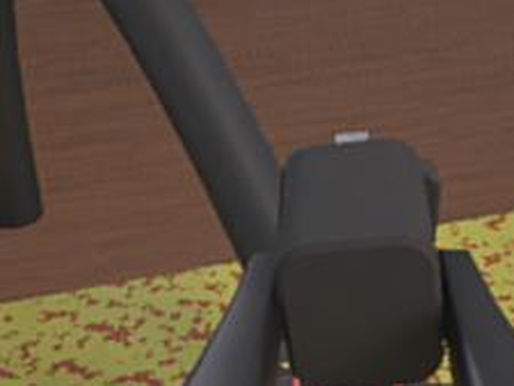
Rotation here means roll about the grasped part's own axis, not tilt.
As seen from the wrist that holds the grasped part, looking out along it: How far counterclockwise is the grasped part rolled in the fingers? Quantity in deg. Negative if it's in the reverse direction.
5
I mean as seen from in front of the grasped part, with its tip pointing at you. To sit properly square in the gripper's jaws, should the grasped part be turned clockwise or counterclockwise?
counterclockwise
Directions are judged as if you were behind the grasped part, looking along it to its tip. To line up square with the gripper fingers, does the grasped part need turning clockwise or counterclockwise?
clockwise
